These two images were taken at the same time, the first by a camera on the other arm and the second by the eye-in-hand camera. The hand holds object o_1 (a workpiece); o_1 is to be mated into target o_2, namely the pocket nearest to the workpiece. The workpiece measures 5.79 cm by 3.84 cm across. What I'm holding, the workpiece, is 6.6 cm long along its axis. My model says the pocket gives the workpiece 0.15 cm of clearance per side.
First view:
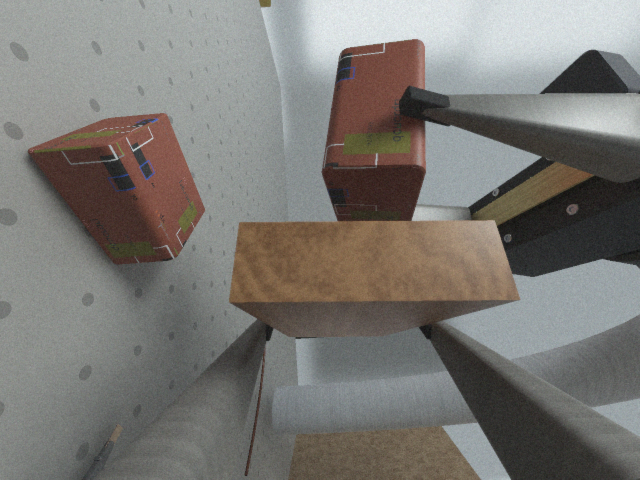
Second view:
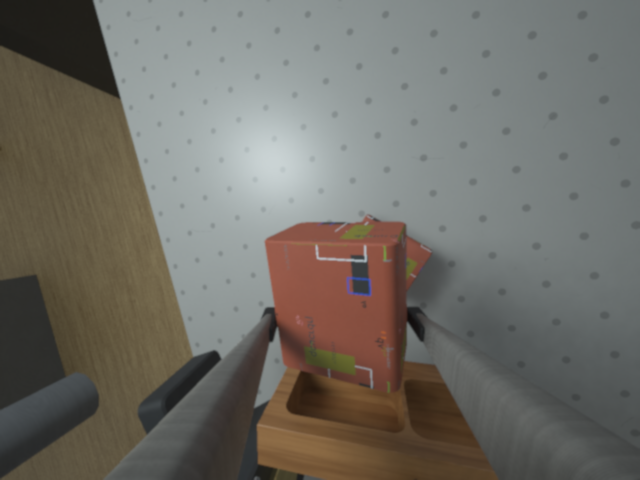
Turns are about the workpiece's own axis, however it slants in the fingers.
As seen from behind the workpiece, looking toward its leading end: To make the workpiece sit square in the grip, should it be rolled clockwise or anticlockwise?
anticlockwise
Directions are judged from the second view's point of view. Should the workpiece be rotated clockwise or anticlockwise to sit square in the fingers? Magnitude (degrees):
anticlockwise, 24 degrees
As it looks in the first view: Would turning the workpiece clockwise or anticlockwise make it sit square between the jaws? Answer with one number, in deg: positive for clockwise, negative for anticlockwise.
24
